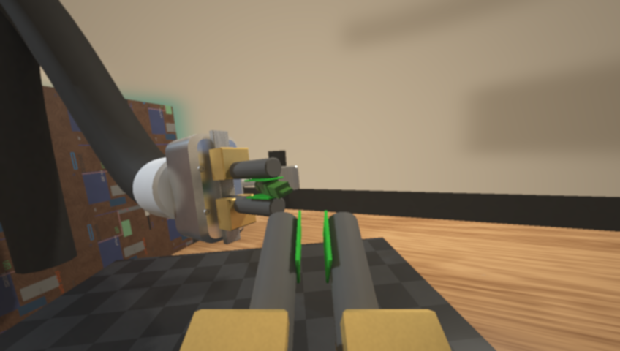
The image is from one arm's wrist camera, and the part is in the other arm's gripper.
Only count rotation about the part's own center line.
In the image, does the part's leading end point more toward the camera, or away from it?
Toward
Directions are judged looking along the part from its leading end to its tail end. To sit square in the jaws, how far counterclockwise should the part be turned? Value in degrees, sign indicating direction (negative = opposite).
-19
